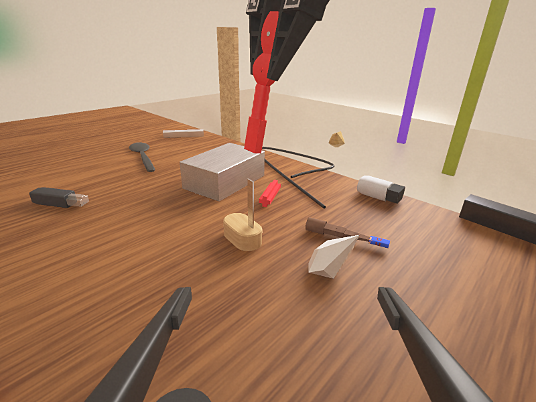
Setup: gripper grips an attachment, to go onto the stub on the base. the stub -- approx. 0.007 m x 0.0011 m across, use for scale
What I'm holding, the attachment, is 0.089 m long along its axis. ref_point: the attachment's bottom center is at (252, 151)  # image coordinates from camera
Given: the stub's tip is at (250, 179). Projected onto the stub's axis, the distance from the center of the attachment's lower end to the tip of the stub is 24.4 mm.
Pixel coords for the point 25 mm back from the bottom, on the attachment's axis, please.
(258, 115)
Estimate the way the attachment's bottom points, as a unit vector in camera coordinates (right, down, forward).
[-0.18, 0.92, 0.34]
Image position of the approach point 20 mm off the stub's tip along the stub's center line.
(250, 154)
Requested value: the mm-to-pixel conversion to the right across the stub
1.3
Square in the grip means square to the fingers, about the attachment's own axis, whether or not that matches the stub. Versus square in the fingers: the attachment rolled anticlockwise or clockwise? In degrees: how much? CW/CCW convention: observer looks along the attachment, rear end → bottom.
12 degrees anticlockwise
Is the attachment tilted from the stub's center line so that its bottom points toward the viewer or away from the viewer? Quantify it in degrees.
7 degrees toward
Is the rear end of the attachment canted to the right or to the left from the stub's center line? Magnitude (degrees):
9 degrees right
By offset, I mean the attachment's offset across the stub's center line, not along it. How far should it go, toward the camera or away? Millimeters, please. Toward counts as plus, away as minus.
-4.7 mm
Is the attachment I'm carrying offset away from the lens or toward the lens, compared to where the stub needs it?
It's offset toward the lens.
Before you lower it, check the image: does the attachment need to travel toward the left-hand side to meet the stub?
Yes
